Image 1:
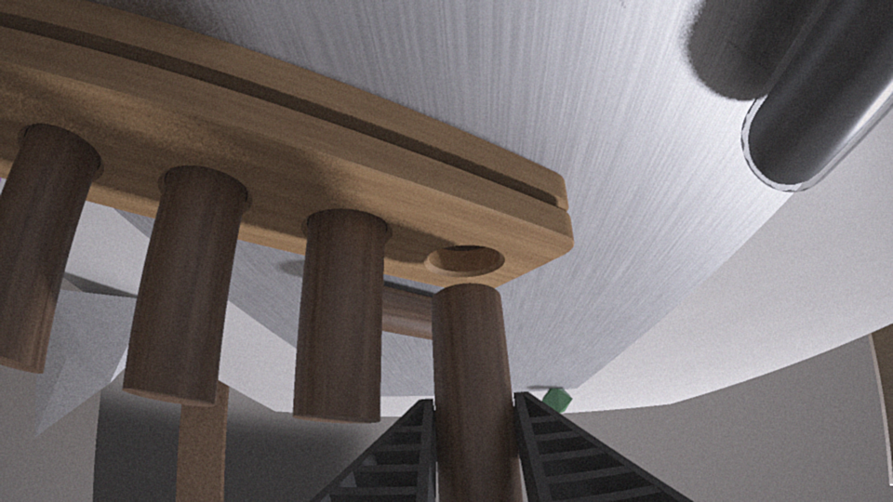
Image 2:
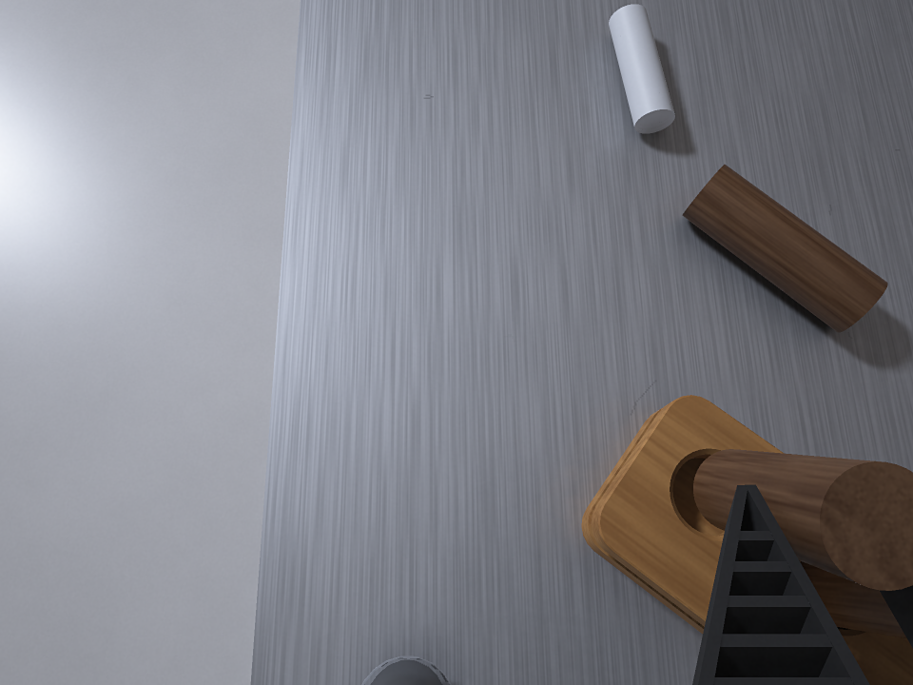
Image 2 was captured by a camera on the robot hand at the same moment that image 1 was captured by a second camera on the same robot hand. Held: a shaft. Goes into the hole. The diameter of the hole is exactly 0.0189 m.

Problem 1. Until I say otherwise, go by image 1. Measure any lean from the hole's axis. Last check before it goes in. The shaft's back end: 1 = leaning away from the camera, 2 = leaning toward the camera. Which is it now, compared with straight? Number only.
2

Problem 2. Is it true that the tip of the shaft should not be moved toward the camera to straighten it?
No

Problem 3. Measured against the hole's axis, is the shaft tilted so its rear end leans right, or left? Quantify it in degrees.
Right, 2°

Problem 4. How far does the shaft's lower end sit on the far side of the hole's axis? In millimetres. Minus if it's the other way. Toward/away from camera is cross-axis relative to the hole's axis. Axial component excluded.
-0.2

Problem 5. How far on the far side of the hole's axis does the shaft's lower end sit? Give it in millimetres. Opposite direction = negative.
-0.2
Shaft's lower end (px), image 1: [466, 301]
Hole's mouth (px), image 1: [464, 262]
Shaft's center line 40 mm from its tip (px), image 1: [477, 458]
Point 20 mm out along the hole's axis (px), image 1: [467, 336]
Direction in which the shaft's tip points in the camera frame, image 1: [-0.05, -0.81, 0.58]
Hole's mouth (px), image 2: [714, 494]
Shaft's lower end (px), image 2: [733, 490]
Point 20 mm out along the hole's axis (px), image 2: [752, 485]
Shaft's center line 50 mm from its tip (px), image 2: [867, 521]
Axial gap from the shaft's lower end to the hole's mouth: 10.9 mm
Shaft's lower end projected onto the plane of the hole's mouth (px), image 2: [714, 494]
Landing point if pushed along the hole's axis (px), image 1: [464, 262]

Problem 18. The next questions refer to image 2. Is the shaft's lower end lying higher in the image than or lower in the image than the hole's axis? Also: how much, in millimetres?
Lower, 0.2 mm
